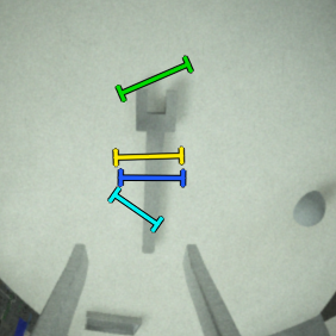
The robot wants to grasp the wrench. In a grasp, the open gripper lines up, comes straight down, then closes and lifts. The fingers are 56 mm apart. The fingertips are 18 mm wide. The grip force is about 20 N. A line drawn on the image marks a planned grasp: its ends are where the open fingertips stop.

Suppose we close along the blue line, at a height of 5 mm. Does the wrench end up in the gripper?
Yes.
